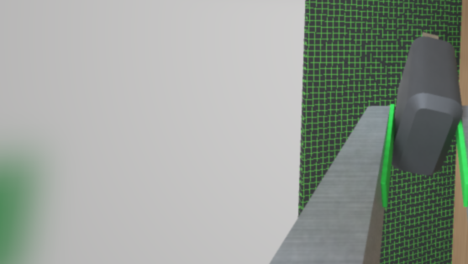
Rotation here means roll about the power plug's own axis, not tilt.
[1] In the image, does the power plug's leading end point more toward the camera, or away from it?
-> away
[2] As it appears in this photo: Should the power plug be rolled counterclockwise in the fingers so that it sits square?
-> yes
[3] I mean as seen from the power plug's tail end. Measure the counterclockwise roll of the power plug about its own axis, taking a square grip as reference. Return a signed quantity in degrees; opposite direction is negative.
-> -16
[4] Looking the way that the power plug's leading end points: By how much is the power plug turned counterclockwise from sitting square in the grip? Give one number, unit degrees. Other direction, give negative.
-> -16
